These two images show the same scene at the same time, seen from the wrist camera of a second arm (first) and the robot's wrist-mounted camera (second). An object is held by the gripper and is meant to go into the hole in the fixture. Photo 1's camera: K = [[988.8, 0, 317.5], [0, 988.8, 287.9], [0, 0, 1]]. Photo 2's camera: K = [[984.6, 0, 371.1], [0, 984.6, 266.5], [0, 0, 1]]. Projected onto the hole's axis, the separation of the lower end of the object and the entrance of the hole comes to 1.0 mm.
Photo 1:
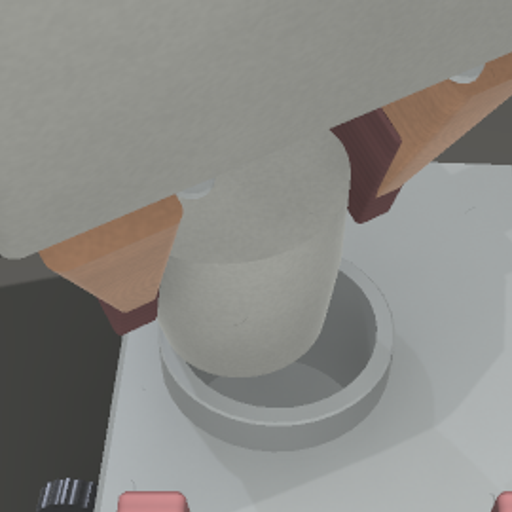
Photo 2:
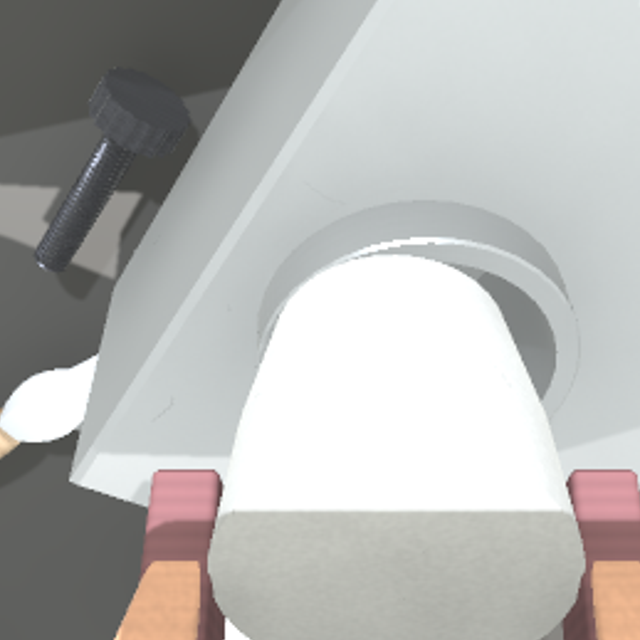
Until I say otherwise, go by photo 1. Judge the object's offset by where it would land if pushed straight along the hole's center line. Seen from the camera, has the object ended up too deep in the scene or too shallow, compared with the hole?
Too deep
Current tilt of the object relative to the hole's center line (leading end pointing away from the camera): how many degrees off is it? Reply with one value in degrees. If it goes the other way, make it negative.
+2
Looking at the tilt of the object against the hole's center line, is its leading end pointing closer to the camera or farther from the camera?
Farther
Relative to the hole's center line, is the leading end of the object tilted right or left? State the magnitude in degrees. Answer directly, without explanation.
Right, 3°
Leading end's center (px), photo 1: [243, 310]
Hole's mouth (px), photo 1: [277, 325]
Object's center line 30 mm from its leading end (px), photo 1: [231, 183]
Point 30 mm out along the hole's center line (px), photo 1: [281, 195]
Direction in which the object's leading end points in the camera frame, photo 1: [0.00, 0.64, 0.77]
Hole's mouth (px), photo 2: [419, 371]
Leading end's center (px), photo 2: [390, 348]
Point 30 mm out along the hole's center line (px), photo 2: [450, 580]
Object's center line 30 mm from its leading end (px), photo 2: [395, 560]
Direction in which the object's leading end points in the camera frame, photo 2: [0.00, -0.61, 0.79]
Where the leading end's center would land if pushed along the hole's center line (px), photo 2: [390, 342]
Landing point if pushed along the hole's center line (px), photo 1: [243, 313]
